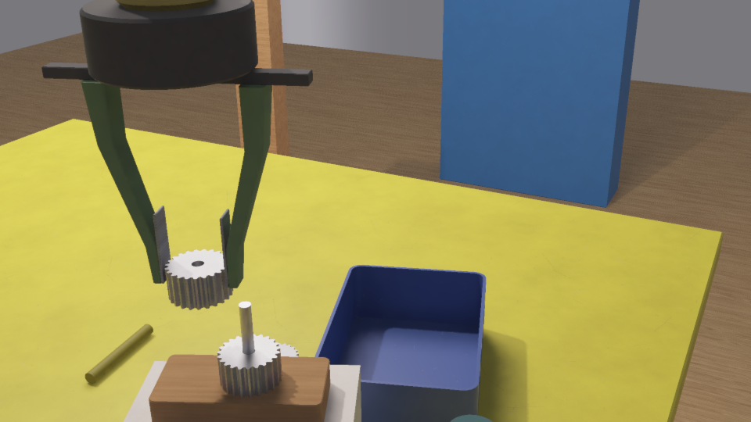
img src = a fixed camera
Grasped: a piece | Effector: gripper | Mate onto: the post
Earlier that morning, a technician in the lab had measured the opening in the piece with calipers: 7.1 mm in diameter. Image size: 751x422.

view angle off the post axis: 59.9°
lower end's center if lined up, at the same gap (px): (244, 300)
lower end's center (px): (201, 293)
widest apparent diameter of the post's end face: 12 px
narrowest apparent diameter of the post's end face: 6 px
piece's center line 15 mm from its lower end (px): (198, 269)
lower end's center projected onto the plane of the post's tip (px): (201, 298)
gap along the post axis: 2.6 mm
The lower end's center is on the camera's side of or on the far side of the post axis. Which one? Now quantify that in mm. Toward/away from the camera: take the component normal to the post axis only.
far side, 12.6 mm
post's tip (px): (244, 304)
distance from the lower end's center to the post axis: 25.8 mm
